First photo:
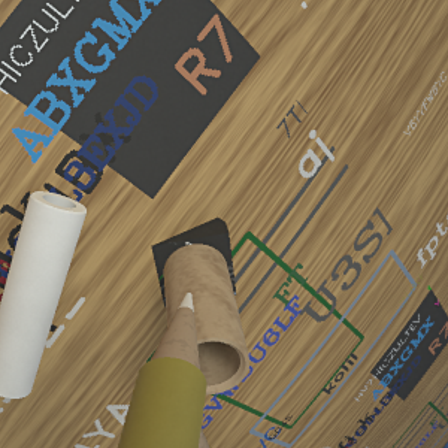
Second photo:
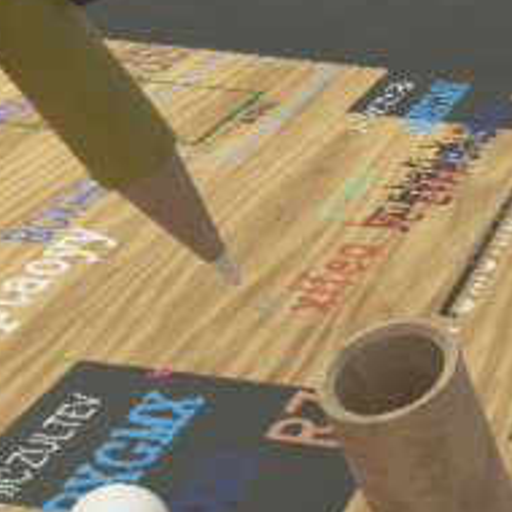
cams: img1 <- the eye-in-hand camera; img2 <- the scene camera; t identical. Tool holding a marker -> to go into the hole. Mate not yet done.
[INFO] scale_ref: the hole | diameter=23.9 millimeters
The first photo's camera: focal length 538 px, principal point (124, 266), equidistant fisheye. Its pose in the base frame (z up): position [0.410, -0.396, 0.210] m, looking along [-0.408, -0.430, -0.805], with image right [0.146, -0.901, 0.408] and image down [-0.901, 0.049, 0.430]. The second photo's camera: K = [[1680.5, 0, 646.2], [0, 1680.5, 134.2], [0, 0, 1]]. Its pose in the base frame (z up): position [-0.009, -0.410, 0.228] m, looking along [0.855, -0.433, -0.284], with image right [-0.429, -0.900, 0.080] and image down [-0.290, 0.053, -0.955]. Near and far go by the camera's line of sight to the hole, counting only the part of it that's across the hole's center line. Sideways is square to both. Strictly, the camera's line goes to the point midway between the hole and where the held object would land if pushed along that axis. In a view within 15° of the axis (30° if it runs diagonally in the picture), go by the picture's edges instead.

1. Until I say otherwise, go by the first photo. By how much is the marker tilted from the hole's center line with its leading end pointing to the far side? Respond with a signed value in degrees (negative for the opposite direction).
3
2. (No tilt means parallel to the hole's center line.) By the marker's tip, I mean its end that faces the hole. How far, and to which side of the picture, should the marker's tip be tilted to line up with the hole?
10° to the left
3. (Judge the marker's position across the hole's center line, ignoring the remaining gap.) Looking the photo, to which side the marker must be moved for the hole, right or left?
Right
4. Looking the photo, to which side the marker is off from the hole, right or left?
Left
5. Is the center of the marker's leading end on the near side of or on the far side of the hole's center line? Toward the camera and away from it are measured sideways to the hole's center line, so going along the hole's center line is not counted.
near side
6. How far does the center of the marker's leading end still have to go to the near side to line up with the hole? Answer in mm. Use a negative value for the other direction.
-42.7
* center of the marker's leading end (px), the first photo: (188, 295)
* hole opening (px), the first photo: (210, 367)
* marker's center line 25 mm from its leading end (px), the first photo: (179, 345)
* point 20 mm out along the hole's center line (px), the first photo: (215, 406)
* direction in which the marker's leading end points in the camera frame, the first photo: [0.20, -0.53, 0.82]
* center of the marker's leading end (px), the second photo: (238, 282)
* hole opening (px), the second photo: (387, 368)
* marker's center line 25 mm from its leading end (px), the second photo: (177, 207)
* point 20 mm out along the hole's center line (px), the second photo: (356, 297)
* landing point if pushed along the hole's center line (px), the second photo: (253, 312)
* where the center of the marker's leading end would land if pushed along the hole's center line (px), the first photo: (186, 279)
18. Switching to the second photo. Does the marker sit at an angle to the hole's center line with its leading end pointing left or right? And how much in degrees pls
11° right
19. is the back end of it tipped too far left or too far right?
left
